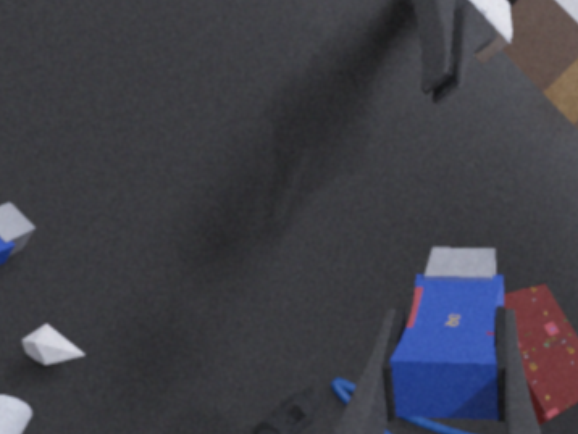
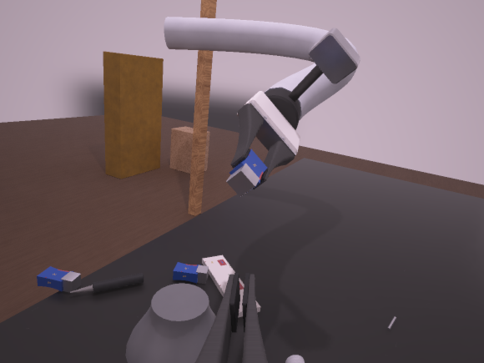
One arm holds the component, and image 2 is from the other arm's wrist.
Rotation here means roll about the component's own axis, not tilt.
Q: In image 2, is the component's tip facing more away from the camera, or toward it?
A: toward
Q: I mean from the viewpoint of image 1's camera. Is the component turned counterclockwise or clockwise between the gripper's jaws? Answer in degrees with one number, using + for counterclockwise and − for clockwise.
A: 0
